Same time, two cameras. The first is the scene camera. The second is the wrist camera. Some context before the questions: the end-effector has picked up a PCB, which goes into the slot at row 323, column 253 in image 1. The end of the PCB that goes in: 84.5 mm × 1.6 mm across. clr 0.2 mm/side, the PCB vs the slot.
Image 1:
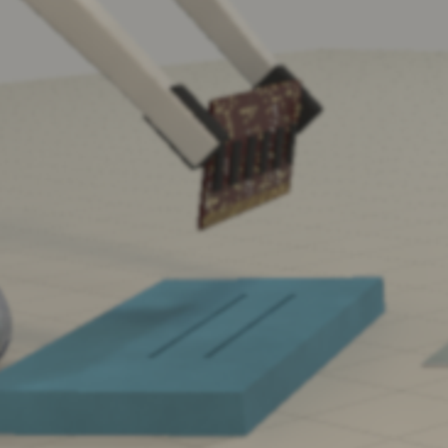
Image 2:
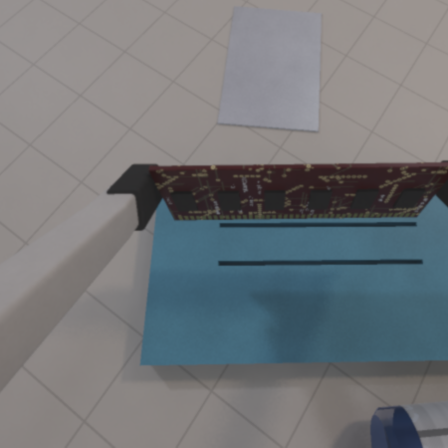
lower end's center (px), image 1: (246,210)
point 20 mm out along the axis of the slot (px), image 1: (248,254)
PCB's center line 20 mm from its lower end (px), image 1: (253,141)
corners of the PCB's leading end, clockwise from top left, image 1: (198,229), (283,193), (288,194), (204,230)
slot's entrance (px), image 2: (318,224)
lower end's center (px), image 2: (295,217)
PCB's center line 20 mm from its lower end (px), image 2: (299,190)
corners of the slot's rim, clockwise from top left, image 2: (223,223), (412,222), (413,226), (223,227)
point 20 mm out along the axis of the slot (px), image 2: (326,213)
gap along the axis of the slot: 30.5 mm
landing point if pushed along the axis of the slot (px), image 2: (289,233)
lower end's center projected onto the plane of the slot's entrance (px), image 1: (254,314)

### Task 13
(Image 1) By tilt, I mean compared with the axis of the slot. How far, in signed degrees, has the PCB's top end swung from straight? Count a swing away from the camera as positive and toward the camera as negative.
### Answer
-2°

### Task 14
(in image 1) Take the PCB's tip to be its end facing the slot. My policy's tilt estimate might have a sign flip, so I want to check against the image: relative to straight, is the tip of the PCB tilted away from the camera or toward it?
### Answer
The tip is tilted away from the camera.

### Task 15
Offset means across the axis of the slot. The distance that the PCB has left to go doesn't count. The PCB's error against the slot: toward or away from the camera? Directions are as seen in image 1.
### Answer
Away

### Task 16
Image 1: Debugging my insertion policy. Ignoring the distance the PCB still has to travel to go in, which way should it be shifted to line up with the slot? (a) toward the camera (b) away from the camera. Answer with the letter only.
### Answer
a
